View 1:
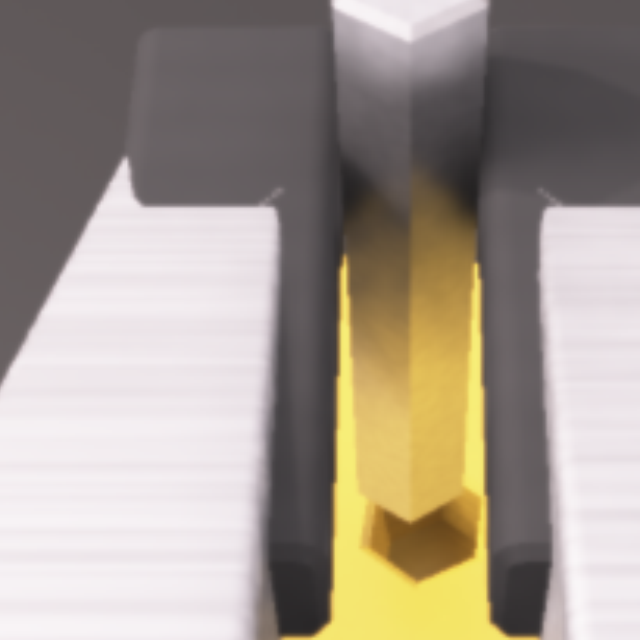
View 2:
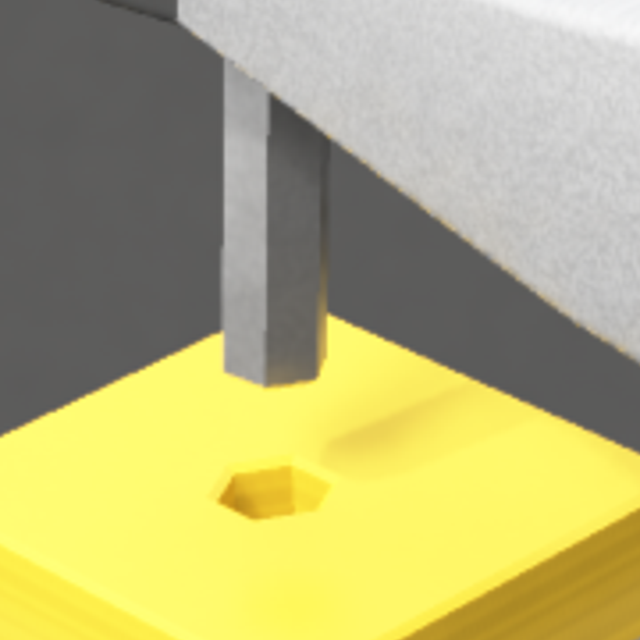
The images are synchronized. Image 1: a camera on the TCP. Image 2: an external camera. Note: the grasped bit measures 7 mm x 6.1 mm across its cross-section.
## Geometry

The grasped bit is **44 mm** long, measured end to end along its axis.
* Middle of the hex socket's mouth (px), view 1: (425, 519)
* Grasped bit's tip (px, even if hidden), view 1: (410, 467)
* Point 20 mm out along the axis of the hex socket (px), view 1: (395, 357)
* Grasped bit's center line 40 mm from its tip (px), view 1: (410, 35)
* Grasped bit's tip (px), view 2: (274, 370)
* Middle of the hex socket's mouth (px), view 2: (273, 487)
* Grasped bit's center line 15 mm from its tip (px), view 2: (277, 151)
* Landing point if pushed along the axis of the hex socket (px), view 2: (282, 491)
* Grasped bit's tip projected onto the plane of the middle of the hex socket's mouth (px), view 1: (422, 533)

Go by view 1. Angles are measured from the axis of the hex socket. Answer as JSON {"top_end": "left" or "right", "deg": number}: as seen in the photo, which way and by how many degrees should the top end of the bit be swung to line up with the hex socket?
{"top_end": "left", "deg": 5}

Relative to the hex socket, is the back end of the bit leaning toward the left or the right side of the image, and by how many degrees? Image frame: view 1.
Toward the right side, 5 degrees

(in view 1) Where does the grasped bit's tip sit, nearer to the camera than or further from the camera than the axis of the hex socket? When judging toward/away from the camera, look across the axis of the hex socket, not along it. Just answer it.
Nearer

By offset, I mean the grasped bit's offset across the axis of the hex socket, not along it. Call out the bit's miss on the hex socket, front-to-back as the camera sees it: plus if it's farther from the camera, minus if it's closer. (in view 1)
-0.8 mm

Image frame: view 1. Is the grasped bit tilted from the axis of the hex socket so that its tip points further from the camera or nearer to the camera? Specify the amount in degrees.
Further, 2°

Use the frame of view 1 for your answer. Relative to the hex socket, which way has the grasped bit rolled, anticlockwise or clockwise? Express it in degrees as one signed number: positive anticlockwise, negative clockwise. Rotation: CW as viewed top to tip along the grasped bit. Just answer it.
7

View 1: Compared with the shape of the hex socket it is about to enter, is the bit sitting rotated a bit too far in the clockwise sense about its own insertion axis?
No

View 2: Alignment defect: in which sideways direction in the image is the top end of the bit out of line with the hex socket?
Right
